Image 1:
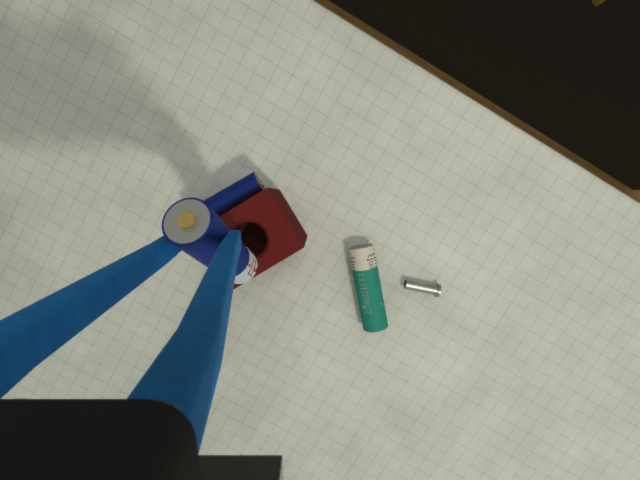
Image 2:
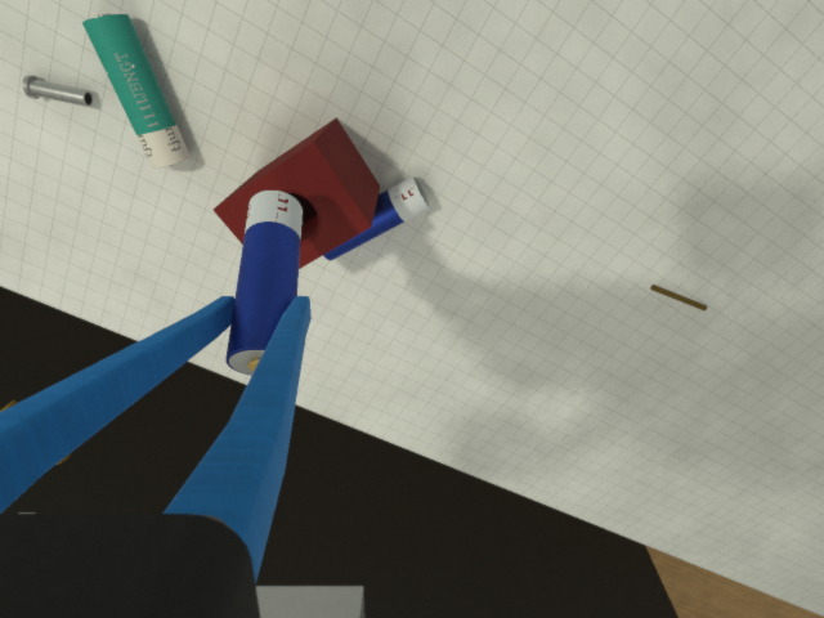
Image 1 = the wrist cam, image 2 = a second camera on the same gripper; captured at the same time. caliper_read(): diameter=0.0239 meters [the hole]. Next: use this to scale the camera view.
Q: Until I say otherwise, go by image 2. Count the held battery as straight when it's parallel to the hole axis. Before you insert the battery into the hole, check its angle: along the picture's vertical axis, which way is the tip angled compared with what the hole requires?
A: Up
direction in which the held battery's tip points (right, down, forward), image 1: [0.09, 0.33, 0.94]
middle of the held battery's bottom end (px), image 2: (276, 209)
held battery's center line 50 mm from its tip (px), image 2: (265, 311)
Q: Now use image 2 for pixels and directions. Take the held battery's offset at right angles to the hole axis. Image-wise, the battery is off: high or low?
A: High
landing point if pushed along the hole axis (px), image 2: (289, 192)
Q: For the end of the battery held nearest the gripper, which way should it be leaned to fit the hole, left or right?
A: left
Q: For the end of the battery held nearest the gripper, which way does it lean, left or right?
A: right
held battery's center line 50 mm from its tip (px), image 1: (206, 237)
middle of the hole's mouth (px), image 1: (248, 240)
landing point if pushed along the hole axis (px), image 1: (247, 259)
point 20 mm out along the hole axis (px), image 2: (280, 235)
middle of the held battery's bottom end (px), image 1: (239, 266)
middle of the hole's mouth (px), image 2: (291, 219)
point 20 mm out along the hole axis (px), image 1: (241, 244)
